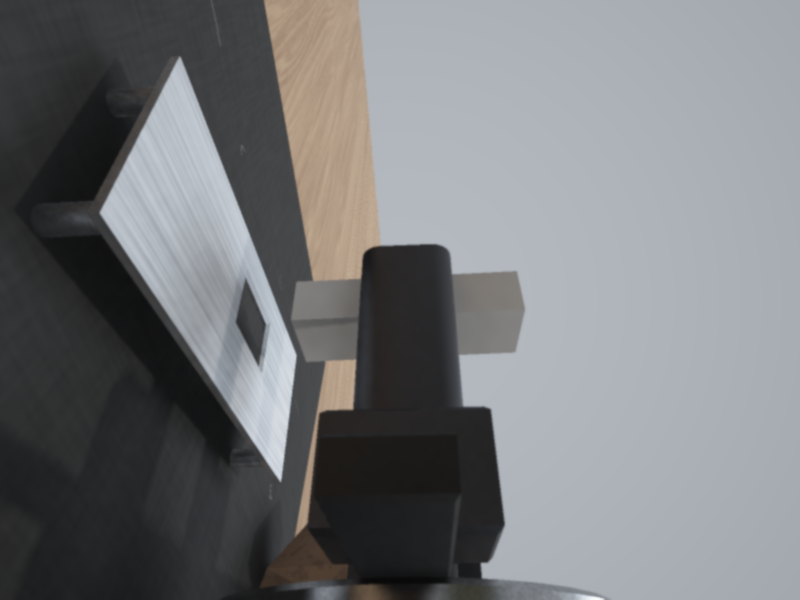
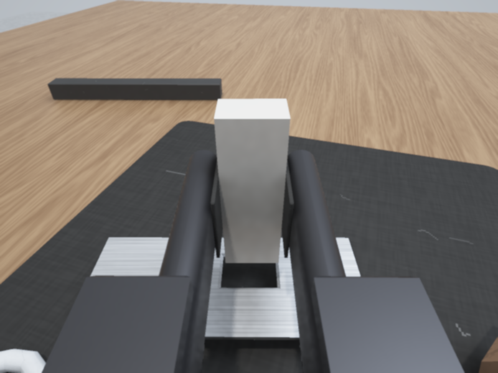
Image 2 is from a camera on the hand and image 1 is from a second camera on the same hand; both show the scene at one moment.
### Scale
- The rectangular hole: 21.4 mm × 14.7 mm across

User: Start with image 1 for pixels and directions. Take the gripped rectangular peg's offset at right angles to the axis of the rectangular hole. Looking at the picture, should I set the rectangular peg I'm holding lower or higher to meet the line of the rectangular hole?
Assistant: higher

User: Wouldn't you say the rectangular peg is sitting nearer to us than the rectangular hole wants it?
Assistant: No

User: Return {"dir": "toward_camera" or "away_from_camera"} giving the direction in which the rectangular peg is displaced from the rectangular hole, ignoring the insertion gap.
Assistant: {"dir": "away_from_camera"}
